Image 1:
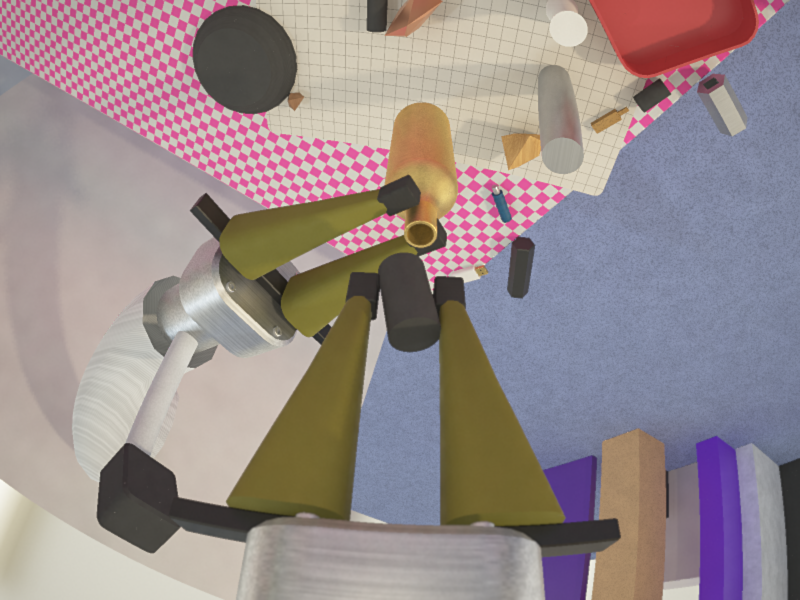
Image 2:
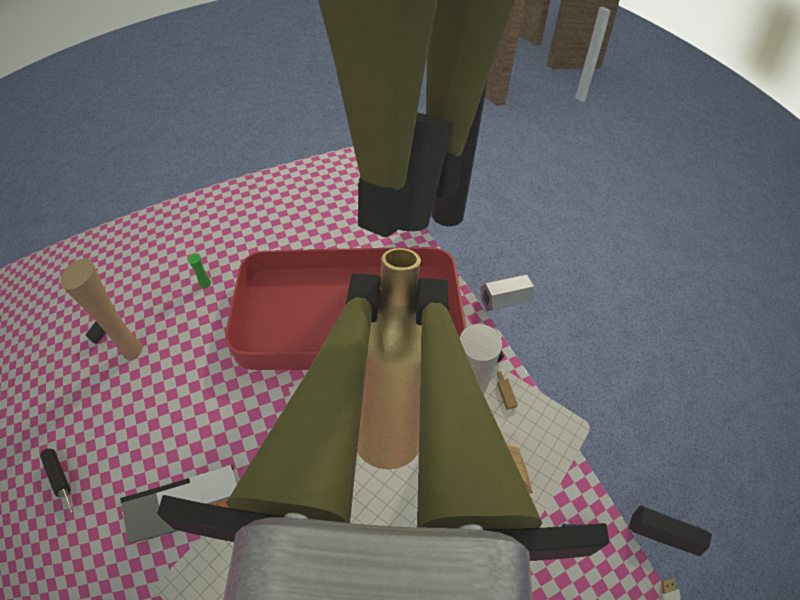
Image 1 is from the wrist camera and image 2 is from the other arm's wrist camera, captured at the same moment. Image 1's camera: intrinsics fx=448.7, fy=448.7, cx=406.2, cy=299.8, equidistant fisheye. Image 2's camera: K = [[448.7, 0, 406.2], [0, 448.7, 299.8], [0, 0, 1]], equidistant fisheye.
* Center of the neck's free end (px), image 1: (420, 234)
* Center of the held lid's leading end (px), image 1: (401, 270)
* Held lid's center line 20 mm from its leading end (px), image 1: (409, 310)
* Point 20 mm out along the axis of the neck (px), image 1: (419, 267)
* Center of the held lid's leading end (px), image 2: (400, 219)
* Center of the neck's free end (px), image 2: (401, 258)
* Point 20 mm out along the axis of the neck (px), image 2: (405, 204)
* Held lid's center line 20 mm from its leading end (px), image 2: (413, 154)
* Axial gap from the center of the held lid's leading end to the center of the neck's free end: 18.7 mm
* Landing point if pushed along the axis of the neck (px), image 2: (396, 270)
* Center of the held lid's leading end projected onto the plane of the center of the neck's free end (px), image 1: (403, 239)
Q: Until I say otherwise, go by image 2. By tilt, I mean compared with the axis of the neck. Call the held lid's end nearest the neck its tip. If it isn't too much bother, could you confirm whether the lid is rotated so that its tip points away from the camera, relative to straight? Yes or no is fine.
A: No
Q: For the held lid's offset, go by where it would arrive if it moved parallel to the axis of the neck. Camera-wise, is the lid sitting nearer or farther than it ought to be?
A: nearer
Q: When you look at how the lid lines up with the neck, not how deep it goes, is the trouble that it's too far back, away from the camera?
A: No
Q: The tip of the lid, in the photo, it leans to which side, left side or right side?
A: left
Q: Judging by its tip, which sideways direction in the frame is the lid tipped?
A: Left
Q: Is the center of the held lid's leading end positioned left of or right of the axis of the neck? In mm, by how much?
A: 1.2 mm left
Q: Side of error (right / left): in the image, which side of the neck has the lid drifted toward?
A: Left
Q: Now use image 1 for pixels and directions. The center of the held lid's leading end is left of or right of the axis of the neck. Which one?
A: Left
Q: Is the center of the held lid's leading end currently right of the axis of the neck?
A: No
